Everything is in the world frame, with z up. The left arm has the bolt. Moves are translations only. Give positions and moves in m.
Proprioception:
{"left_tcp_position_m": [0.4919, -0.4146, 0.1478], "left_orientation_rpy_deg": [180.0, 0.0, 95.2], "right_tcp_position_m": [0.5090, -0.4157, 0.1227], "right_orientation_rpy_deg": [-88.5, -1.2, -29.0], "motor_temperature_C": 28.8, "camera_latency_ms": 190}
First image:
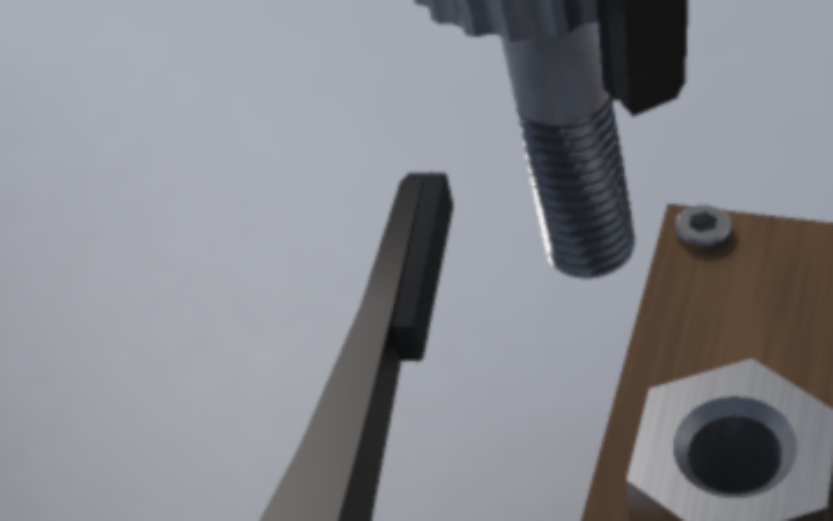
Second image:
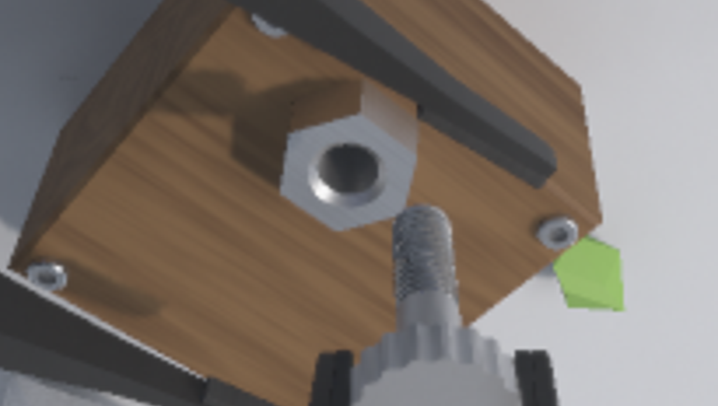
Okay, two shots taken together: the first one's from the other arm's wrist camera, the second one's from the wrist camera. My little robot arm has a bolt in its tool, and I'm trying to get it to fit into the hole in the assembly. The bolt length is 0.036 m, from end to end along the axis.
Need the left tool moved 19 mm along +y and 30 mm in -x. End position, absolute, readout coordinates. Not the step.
[0.4619, -0.3956, 0.1478]

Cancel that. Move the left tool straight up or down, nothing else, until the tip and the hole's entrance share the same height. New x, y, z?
[0.4919, -0.4146, 0.1253]
